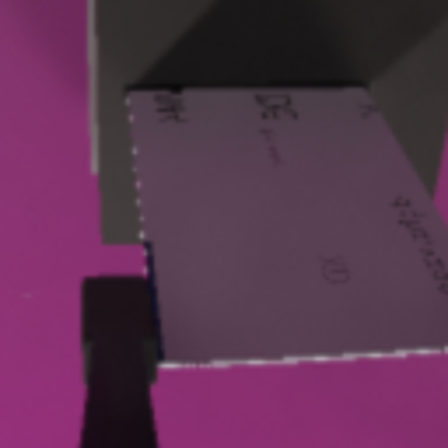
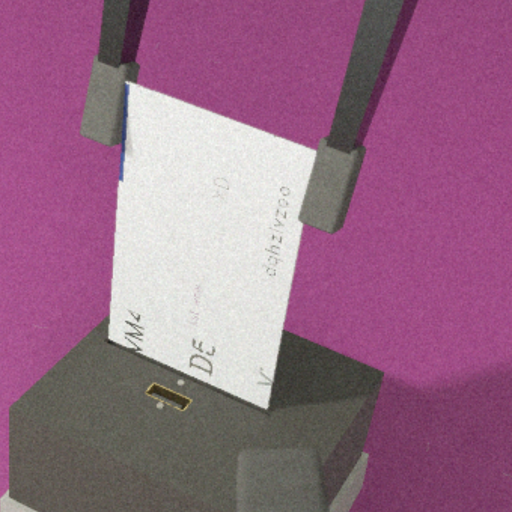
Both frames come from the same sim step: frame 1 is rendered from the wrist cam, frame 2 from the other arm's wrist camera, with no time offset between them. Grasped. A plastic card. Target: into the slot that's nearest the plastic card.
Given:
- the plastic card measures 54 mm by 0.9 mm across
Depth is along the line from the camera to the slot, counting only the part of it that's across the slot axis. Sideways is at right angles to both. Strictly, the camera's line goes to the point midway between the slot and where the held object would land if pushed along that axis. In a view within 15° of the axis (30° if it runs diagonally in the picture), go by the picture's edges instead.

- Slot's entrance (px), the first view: [251, 90]
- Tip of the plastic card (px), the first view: [248, 90]
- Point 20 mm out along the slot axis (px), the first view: [268, 133]
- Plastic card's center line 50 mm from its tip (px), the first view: [294, 216]
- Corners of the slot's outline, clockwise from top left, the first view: [126, 86], [371, 83], [369, 94], [126, 97]
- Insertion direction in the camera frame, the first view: [-0.02, -0.53, 0.85]
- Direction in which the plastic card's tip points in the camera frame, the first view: [-0.02, -0.53, 0.85]
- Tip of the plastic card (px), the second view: [186, 372]
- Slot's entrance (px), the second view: [188, 374]
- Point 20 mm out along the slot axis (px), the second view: [195, 322]
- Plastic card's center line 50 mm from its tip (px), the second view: [204, 234]
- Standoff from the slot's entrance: 0.2 mm
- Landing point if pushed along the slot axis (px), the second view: [186, 373]
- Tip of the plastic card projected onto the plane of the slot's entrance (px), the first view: [248, 90]

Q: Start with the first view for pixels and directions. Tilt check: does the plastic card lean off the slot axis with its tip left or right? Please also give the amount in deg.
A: 0°
